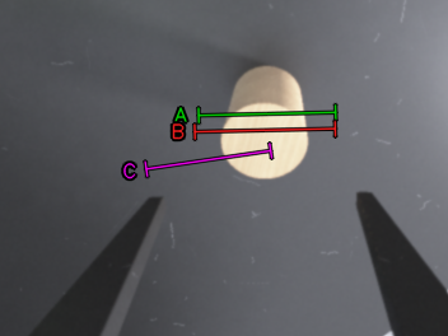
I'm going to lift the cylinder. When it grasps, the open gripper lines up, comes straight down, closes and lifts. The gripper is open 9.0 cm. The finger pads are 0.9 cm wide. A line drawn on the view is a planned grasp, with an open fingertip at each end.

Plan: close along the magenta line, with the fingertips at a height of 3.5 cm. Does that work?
No
